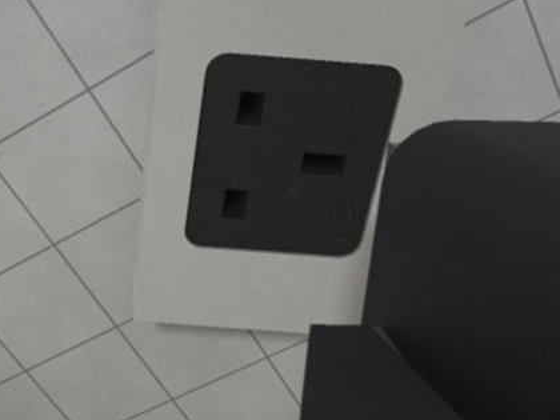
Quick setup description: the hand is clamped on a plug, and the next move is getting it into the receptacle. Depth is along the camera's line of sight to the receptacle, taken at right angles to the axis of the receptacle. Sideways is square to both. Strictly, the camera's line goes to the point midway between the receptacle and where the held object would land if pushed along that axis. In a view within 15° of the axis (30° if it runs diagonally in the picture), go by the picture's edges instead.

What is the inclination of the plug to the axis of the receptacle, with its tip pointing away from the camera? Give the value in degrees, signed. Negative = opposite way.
3.6

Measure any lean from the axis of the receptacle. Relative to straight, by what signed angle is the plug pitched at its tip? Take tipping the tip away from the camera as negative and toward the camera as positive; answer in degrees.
-3.6°

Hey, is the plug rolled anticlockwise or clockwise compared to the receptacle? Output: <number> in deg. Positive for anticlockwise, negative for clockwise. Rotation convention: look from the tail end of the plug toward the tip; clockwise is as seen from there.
3.3

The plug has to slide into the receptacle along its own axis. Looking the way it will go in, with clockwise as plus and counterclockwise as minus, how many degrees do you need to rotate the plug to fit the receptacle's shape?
+3.3°

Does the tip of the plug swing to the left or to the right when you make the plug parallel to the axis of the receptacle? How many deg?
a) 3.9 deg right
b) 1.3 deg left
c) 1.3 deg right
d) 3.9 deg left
a

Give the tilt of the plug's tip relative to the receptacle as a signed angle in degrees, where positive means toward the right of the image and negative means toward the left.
-3.9°

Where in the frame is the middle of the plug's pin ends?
(451, 235)

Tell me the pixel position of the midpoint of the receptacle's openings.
(287, 162)

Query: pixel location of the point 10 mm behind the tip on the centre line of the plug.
(497, 272)

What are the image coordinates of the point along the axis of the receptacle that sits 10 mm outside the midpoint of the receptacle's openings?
(302, 185)

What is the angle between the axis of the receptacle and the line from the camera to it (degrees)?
29.6

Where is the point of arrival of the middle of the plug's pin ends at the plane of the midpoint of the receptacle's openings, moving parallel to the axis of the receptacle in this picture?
(360, 144)

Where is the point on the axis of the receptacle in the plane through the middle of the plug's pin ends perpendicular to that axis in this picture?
(348, 259)
